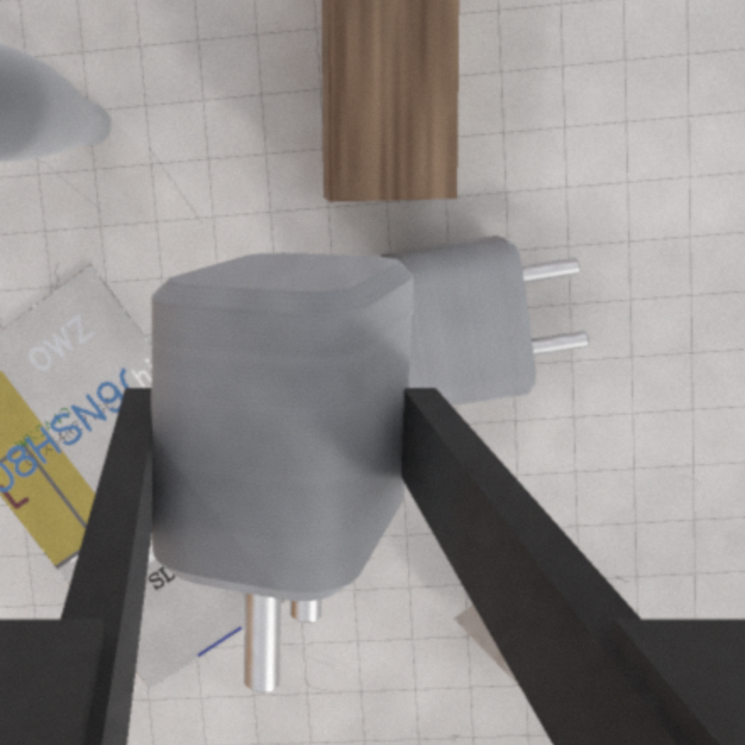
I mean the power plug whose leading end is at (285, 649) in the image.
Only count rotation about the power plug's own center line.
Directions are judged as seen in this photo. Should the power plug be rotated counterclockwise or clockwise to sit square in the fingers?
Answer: counterclockwise
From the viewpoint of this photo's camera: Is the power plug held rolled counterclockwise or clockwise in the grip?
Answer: clockwise
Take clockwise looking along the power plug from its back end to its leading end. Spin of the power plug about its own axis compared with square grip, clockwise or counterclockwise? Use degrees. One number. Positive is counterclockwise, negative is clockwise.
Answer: -22
